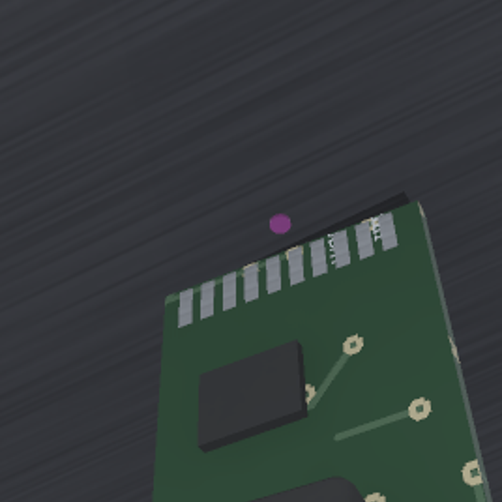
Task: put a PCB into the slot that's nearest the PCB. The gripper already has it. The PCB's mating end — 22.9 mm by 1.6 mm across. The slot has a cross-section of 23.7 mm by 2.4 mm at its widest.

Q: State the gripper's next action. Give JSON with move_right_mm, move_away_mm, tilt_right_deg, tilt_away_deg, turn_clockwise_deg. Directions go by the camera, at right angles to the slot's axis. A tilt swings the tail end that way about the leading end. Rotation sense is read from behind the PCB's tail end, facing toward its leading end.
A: {"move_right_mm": 0.6, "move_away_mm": 8.5, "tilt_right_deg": 1, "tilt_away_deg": -9, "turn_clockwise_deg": -1}
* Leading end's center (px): [292, 253]
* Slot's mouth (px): [299, 251]
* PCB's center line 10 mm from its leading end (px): [300, 354]
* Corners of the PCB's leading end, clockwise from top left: [165, 294], [417, 198], [424, 210], [175, 305]
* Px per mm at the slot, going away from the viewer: 8.2
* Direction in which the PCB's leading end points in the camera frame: [-0.10, -0.59, 0.80]
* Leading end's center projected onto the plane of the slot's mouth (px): [285, 179]
